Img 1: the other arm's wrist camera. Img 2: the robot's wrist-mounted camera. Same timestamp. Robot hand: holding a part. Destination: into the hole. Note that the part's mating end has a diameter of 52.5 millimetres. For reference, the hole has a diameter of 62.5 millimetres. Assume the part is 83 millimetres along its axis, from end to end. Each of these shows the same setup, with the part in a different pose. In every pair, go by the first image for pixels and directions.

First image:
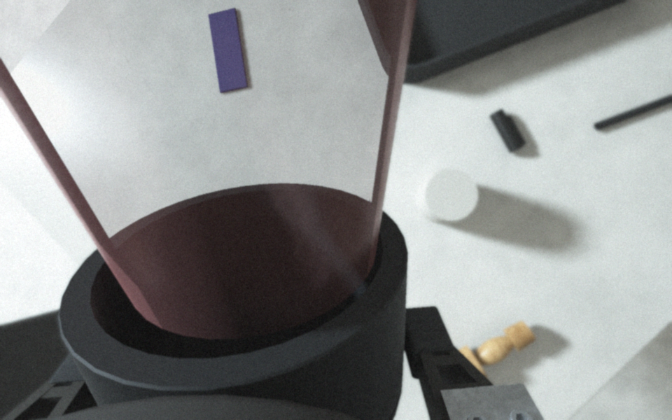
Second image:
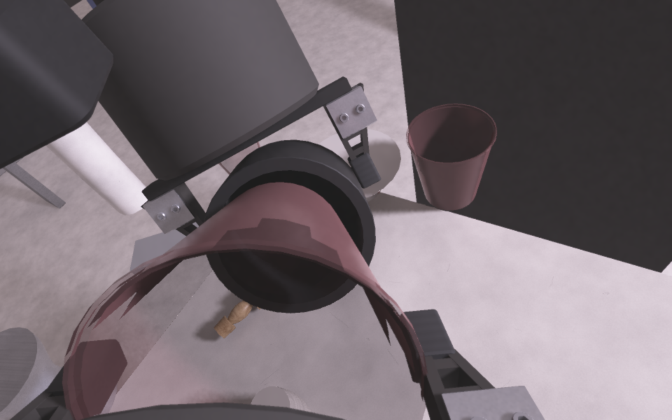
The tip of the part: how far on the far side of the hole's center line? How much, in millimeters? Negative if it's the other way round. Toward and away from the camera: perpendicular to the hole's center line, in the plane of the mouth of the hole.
-2.7
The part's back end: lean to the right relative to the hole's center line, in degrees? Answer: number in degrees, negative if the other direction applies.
0.0
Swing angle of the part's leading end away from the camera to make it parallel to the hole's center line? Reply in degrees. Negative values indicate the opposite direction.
0.0
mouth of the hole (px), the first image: [245, 247]
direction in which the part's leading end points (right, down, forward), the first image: [0.05, 0.88, 0.47]
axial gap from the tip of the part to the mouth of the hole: 0.7 mm

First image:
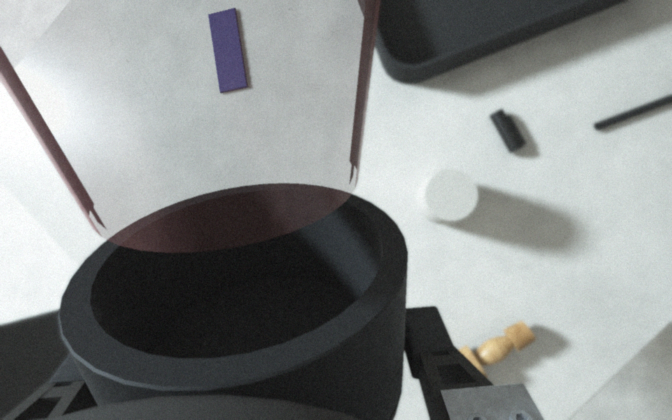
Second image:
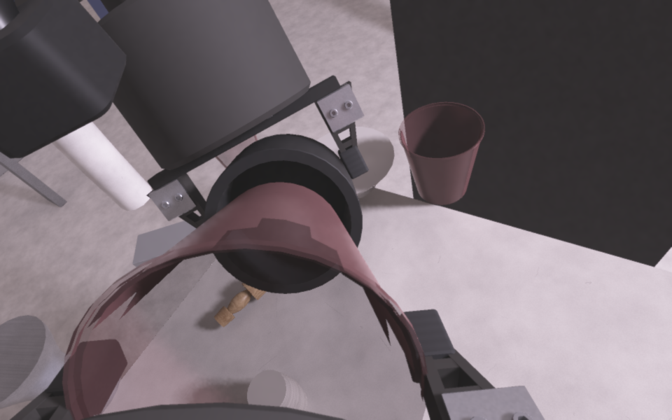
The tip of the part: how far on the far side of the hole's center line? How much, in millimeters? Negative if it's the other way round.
0.0
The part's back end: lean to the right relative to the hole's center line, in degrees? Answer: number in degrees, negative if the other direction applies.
0.0
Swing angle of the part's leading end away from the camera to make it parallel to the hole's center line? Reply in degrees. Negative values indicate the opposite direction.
0.0
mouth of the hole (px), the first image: [245, 247]
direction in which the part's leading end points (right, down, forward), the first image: [0.05, 0.88, 0.47]
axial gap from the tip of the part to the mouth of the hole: 16.5 mm
